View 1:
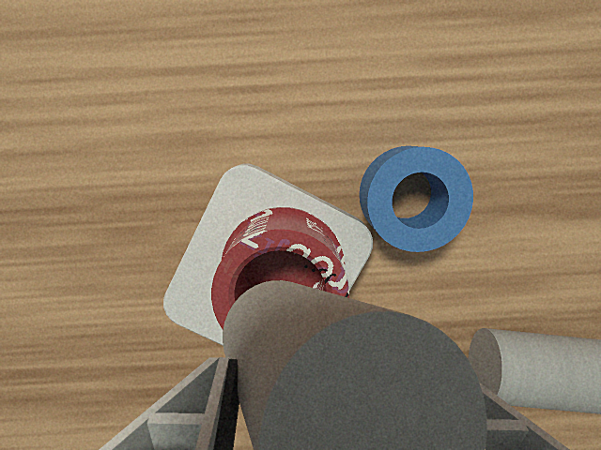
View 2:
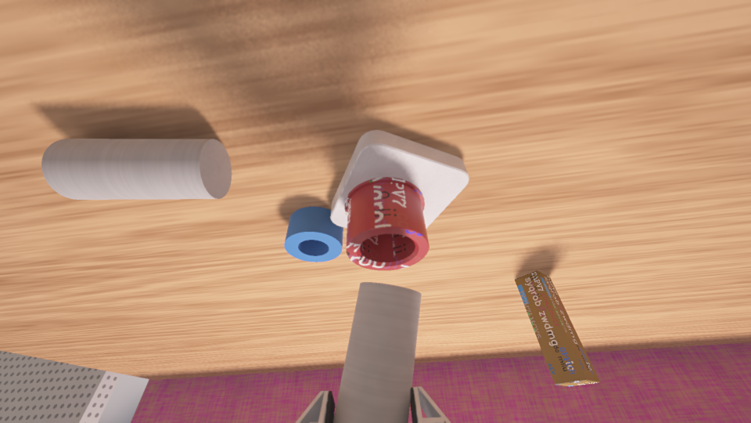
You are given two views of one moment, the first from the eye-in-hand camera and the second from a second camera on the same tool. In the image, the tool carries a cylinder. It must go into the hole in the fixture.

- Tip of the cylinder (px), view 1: (277, 334)
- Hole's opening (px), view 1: (280, 297)
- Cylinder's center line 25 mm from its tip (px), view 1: (298, 355)
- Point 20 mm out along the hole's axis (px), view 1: (277, 322)
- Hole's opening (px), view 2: (387, 251)
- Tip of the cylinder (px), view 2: (390, 289)
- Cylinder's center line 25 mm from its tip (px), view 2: (381, 345)
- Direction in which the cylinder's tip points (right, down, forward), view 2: [0.17, -0.91, 0.39]
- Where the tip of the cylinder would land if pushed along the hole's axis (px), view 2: (387, 249)
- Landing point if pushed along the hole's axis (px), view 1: (280, 304)

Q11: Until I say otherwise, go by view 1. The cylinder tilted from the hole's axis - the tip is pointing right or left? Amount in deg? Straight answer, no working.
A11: 12° left

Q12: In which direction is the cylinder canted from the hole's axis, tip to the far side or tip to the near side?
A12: Far side

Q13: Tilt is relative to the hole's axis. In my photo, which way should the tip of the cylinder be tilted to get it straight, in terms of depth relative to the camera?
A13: Toward the camera

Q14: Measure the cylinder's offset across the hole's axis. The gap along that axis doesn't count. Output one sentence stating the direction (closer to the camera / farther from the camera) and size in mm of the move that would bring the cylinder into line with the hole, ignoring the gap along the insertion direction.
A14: Move it 2.5 mm closer to the camera.

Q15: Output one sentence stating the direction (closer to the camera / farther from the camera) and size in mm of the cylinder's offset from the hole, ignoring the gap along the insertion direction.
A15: The cylinder is 2.5 mm farther from the camera.
